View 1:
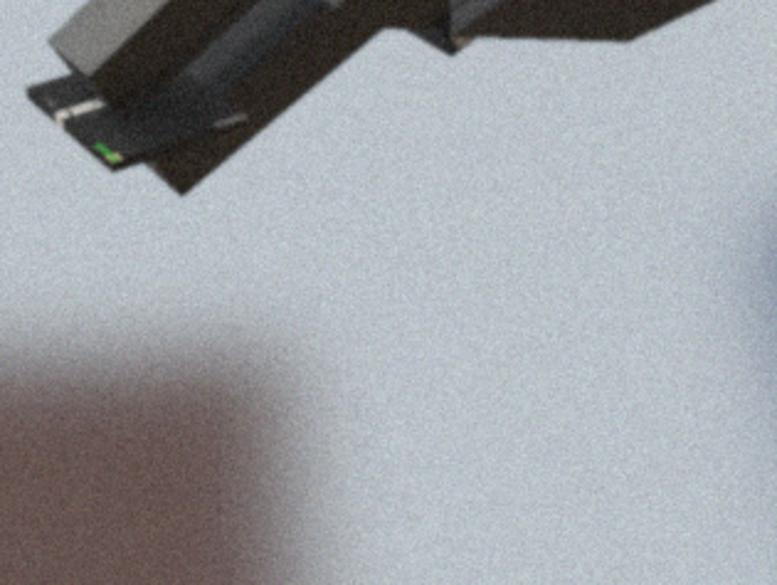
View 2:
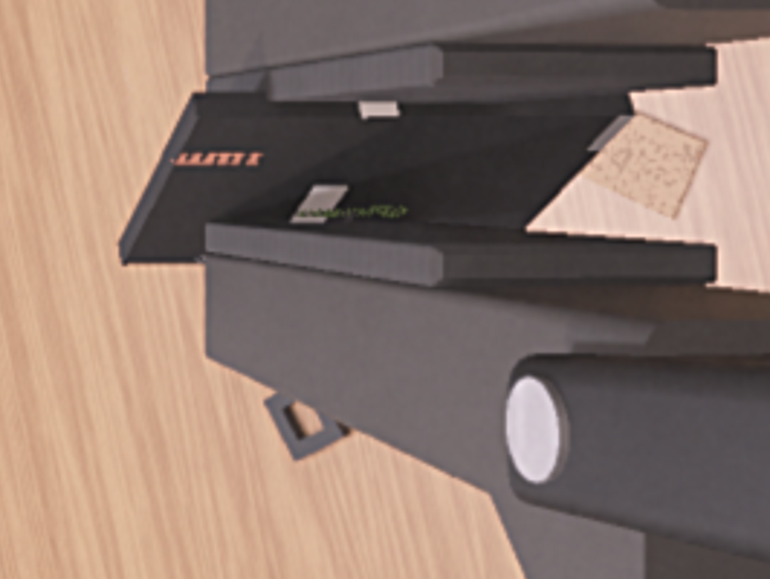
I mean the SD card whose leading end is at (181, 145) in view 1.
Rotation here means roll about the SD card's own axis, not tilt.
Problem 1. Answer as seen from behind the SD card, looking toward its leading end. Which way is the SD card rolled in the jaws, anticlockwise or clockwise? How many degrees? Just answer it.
Anticlockwise, 28°
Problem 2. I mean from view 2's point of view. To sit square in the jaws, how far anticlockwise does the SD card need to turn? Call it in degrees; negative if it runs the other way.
-28
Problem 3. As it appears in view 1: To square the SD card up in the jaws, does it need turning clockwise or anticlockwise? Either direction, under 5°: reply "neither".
Anticlockwise
